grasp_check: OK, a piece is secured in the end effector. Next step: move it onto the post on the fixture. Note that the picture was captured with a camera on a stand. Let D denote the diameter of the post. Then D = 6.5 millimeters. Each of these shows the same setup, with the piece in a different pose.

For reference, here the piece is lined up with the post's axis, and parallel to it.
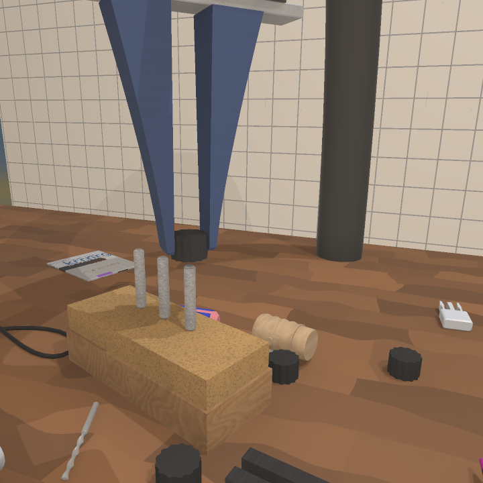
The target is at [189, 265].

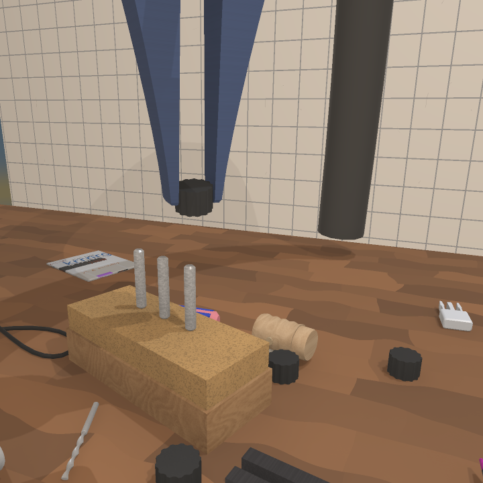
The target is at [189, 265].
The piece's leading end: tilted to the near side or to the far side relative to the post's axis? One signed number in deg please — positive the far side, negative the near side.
13
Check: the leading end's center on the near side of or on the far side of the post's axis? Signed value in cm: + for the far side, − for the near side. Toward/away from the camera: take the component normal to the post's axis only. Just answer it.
-0.09

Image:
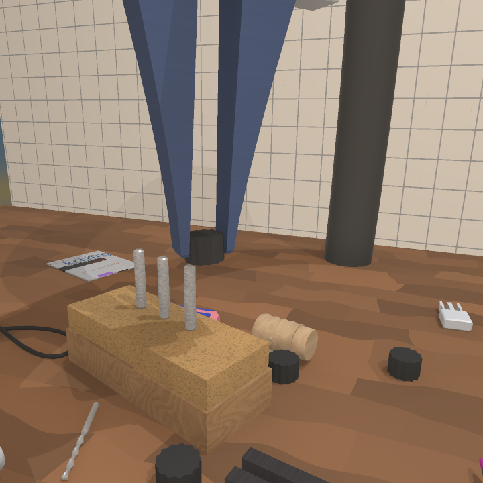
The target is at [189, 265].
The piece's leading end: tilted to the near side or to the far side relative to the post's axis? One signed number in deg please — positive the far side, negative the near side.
-1
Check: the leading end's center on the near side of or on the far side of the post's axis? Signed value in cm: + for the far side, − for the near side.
-1.98

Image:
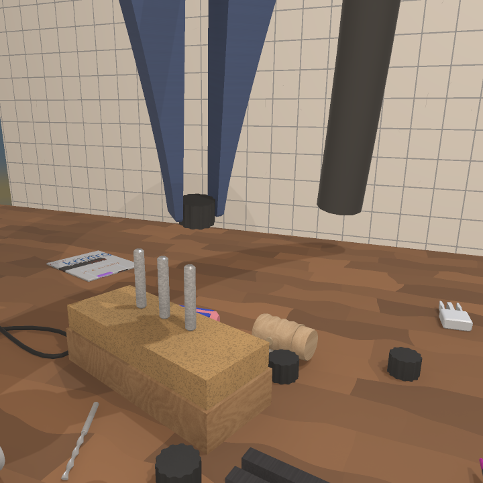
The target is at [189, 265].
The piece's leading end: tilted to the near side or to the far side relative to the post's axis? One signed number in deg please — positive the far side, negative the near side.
11
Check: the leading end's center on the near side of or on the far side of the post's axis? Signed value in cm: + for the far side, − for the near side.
0.80

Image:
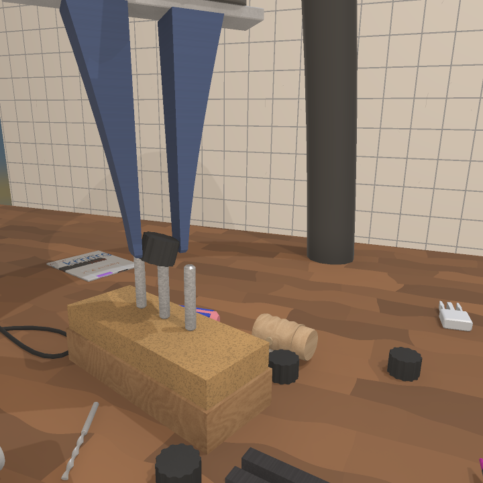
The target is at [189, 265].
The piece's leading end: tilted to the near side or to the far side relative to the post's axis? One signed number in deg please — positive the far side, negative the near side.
-4
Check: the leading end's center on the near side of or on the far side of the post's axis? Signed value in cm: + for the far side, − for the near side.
-0.23

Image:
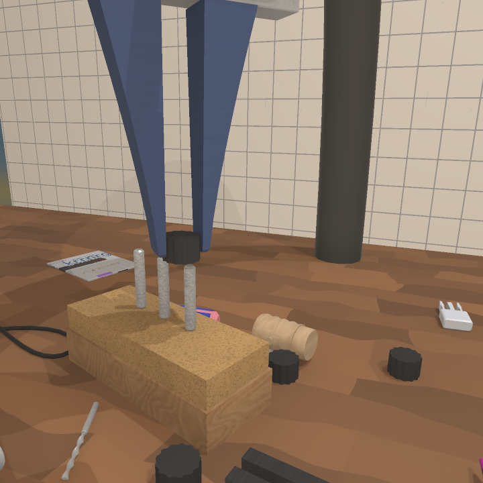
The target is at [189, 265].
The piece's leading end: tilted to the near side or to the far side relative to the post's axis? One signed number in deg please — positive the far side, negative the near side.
-1
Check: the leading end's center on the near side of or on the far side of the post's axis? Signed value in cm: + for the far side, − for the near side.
-0.69

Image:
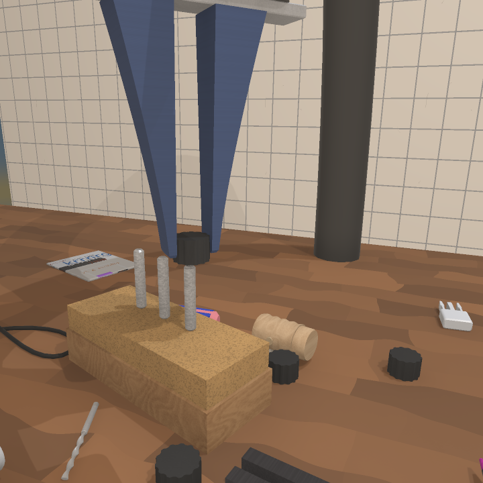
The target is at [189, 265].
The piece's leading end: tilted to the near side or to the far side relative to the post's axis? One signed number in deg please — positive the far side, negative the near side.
0
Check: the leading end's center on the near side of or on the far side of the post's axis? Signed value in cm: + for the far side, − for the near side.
-0.36
